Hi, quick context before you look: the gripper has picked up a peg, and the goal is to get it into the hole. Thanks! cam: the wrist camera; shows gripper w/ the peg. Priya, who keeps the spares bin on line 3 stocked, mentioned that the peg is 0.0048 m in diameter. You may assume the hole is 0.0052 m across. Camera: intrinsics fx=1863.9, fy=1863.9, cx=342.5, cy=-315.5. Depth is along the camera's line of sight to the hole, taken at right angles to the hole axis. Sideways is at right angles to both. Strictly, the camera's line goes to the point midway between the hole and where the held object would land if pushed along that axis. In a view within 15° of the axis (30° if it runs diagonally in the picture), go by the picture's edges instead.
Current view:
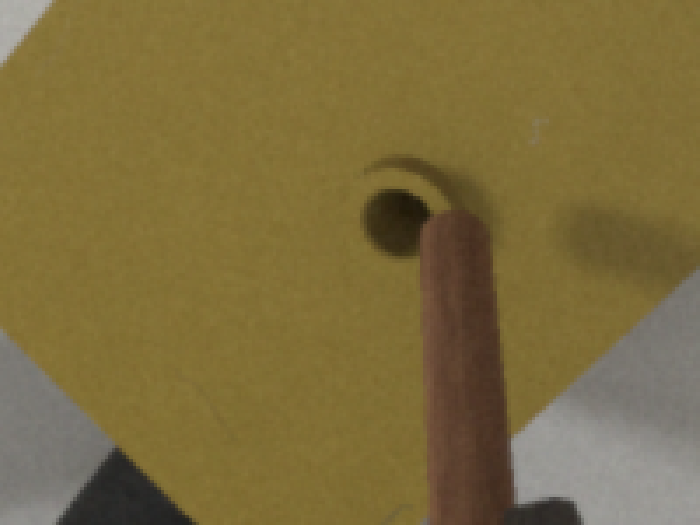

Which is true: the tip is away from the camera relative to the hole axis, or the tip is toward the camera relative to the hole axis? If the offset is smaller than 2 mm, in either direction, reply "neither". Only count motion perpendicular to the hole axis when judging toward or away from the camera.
Toward
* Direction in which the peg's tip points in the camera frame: [0.02, -0.31, 0.95]
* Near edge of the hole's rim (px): [416, 197]
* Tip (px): [454, 238]
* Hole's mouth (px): [399, 225]
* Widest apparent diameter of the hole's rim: 76 px
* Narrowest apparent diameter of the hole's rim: 63 px
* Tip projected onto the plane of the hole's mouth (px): [470, 212]
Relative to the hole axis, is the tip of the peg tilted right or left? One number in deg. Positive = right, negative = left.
-19
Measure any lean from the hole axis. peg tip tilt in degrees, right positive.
-19
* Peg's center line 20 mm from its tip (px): [469, 449]
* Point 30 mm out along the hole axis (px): [230, 480]
